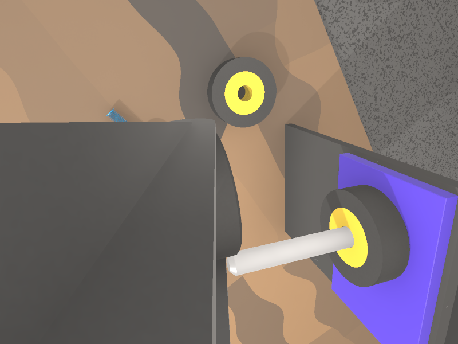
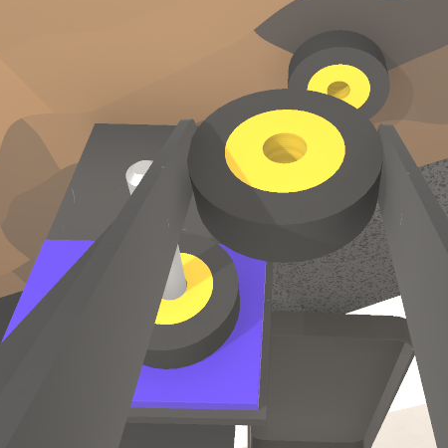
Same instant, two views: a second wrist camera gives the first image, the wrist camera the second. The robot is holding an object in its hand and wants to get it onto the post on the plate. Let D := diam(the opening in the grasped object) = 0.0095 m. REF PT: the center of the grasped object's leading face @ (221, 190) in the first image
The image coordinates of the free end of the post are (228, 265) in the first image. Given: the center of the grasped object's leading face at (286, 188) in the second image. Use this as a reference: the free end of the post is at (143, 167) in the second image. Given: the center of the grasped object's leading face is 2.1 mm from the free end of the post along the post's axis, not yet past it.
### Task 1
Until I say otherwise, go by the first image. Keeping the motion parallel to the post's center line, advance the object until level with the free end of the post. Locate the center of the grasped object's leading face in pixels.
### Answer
(227, 189)

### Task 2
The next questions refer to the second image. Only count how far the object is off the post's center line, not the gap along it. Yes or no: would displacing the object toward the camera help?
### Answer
No

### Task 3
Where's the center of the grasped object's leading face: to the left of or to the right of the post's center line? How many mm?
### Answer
33 mm right

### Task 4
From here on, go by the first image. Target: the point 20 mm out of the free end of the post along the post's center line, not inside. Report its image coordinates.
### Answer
(176, 277)

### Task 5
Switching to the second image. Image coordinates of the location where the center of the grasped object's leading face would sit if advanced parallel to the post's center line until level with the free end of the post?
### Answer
(286, 194)

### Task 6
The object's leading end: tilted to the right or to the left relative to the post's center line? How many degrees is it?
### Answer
3° right

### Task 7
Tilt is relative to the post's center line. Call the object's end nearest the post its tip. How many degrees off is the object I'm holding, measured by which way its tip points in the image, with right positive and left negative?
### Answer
3°

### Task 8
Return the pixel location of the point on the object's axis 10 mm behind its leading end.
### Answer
(285, 157)

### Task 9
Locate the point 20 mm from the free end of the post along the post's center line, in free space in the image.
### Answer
(127, 102)
